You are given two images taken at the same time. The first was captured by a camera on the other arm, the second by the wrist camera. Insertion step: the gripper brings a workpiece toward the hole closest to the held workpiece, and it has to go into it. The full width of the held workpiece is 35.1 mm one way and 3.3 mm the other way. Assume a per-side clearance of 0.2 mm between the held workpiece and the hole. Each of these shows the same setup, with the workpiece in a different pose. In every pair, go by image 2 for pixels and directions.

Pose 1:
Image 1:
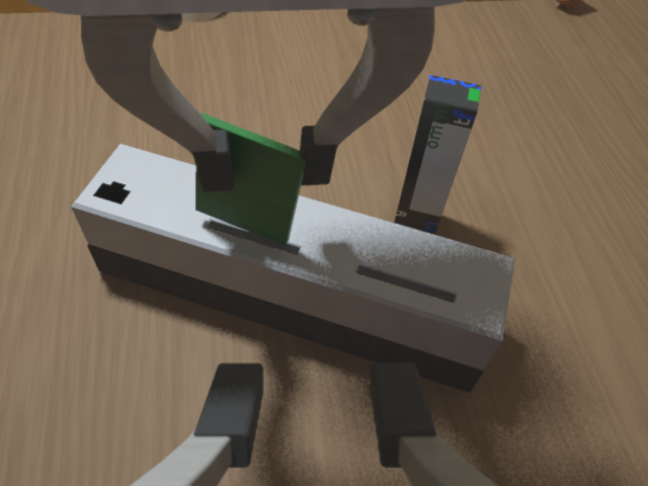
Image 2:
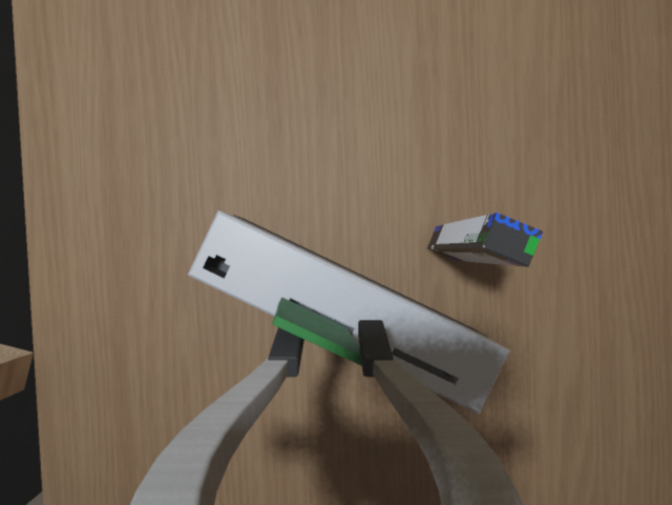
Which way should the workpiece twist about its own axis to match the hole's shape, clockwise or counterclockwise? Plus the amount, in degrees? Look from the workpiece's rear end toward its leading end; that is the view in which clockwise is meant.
Counterclockwise, 1 deg
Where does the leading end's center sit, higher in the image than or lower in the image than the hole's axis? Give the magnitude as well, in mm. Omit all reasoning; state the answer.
Higher, 1.8 mm
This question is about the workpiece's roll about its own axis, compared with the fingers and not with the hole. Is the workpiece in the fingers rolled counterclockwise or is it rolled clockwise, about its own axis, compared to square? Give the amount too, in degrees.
Clockwise, 27 deg
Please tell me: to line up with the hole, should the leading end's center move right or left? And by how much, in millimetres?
Right, 3.6 mm
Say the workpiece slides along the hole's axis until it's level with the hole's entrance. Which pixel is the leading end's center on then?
(313, 313)
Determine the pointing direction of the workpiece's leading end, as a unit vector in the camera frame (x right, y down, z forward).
[-0.13, -0.01, 0.99]

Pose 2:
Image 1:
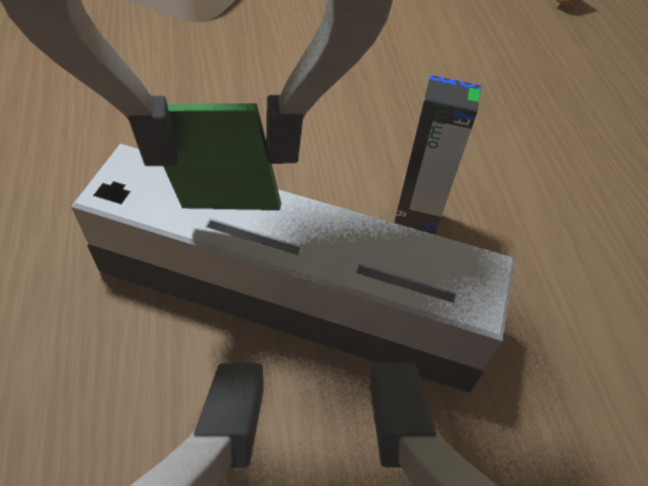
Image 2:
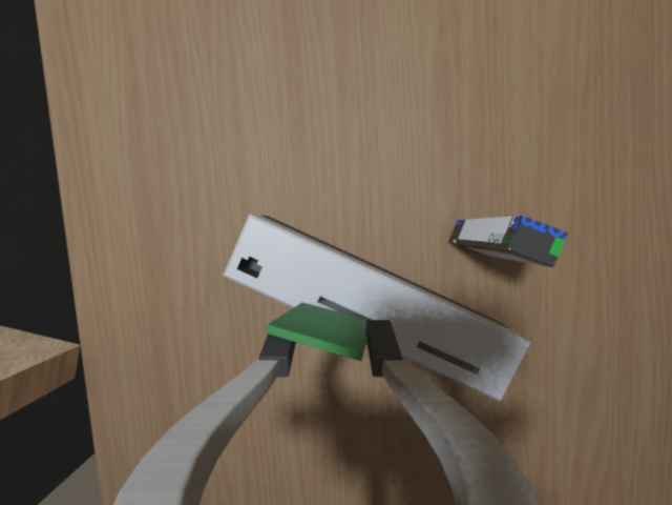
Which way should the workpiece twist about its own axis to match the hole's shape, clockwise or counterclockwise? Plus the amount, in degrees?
Clockwise, 12 deg
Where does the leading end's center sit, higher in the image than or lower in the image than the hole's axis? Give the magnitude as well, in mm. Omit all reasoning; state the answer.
Higher, 3.1 mm
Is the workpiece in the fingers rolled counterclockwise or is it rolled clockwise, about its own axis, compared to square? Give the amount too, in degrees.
Clockwise, 13 deg
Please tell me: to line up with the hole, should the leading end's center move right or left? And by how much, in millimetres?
Right, 6.7 mm
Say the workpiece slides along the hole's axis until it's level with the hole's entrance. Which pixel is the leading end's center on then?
(336, 307)
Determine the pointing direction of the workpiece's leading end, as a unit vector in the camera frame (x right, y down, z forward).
[0.18, -0.03, 0.98]

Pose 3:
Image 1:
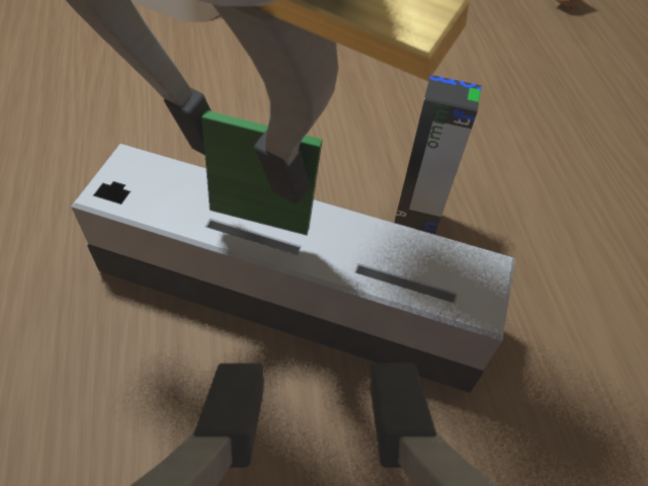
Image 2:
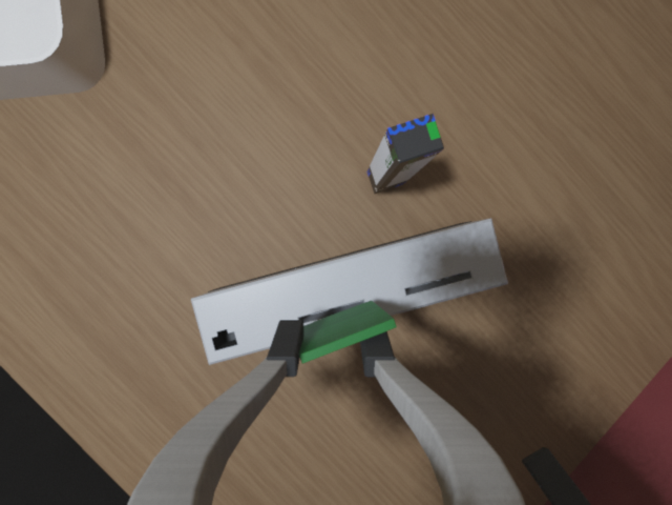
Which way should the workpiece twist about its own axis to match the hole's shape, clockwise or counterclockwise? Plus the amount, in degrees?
Clockwise, 5 deg
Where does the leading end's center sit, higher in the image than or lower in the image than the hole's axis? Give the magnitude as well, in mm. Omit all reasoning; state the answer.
Higher, 0.5 mm
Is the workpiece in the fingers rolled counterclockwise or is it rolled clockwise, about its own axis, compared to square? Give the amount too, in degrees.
Counterclockwise, 20 deg
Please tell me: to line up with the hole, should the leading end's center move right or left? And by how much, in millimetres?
Left, 3.0 mm
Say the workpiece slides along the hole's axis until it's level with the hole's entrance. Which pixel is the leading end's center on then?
(337, 311)
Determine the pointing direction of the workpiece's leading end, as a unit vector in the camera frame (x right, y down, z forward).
[-0.07, 0.00, 1.00]

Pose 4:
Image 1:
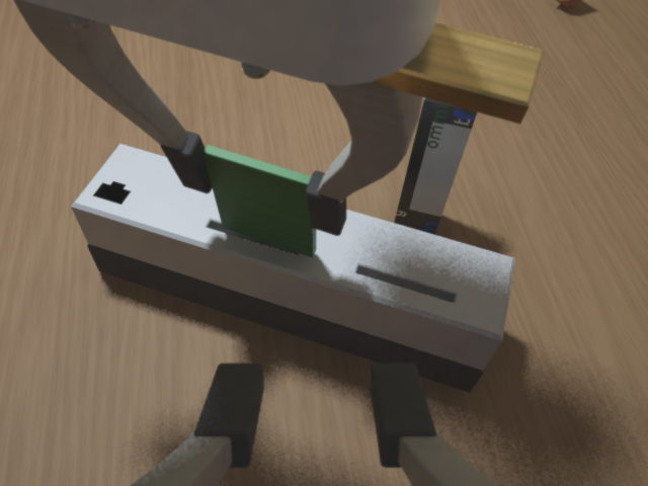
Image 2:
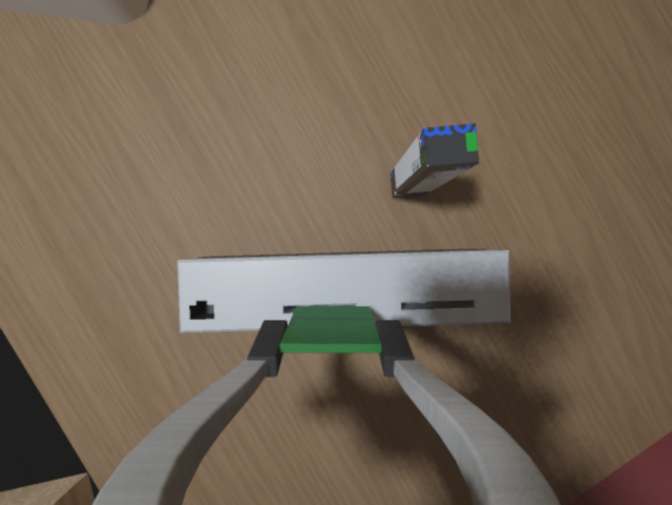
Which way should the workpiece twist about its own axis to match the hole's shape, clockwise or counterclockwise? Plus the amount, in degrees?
Counterclockwise, 2 deg
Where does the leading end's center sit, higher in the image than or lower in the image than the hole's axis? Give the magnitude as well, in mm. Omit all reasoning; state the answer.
Higher, 0.1 mm
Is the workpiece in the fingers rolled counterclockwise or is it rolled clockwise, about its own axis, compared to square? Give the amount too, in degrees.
0 deg
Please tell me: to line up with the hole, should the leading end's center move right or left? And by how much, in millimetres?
Left, 6.3 mm
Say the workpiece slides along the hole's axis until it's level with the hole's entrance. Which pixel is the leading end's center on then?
(332, 308)
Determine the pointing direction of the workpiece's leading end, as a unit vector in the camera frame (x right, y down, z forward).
[0.01, -0.13, 0.99]

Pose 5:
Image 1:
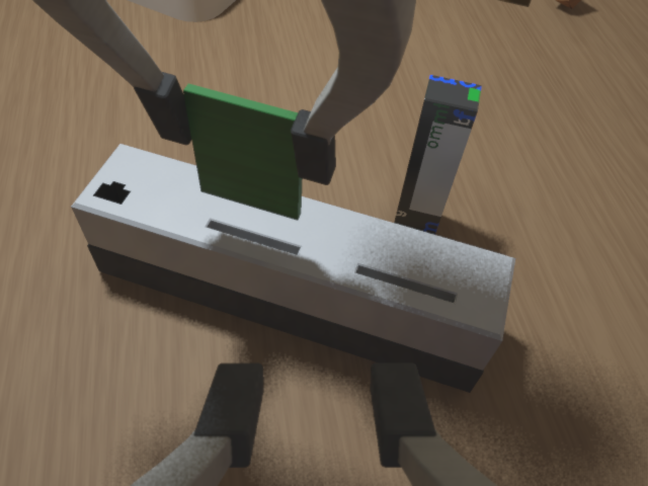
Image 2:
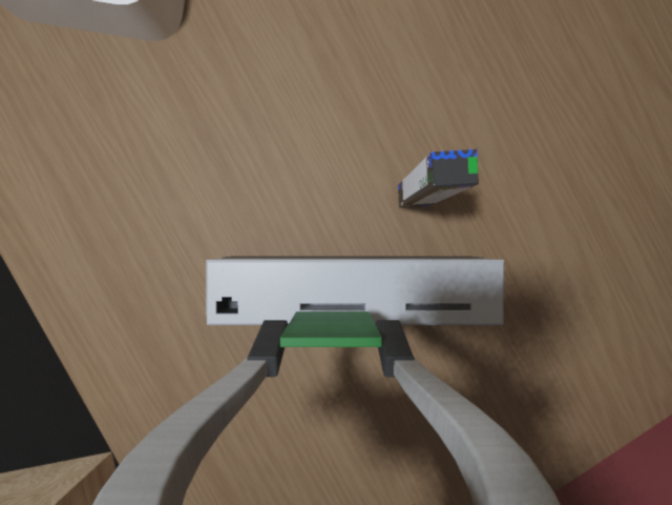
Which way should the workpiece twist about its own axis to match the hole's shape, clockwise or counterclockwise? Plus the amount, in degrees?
0 deg
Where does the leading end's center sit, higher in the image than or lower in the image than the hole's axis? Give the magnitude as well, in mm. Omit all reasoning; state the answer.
0.0 mm
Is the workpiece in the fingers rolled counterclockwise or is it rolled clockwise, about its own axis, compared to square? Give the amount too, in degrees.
0 deg
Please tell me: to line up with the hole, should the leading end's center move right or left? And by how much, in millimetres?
0.0 mm
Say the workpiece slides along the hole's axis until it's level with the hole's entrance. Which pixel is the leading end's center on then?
(332, 307)
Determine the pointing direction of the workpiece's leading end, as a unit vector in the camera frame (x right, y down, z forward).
[0.00, -0.02, 1.00]

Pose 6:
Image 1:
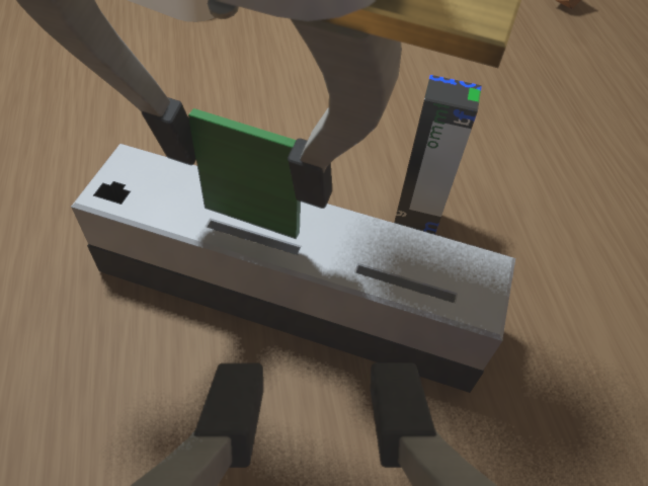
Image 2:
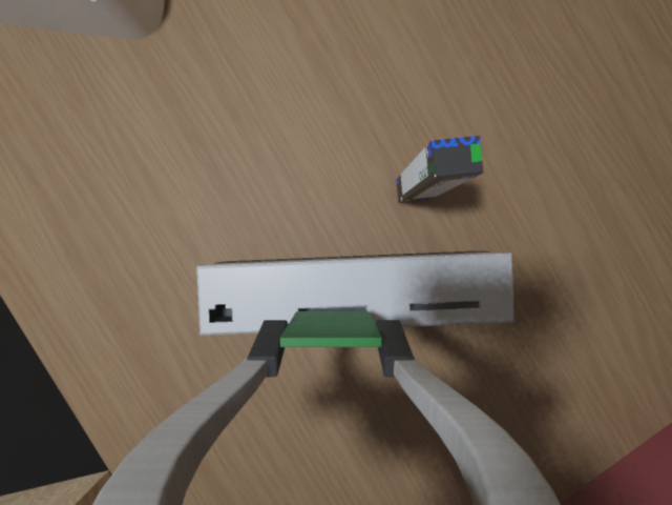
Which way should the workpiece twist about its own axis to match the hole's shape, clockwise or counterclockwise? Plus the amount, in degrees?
Counterclockwise, 2 deg
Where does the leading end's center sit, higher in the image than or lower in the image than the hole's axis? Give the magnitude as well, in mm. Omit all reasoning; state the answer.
Lower, 0.1 mm
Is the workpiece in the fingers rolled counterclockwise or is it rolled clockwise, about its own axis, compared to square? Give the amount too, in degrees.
0 deg
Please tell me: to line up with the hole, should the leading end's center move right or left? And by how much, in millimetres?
Right, 0.1 mm
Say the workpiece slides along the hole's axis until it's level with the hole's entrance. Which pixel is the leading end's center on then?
(332, 310)
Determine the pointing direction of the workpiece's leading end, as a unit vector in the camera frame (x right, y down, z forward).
[0.00, -0.02, 1.00]
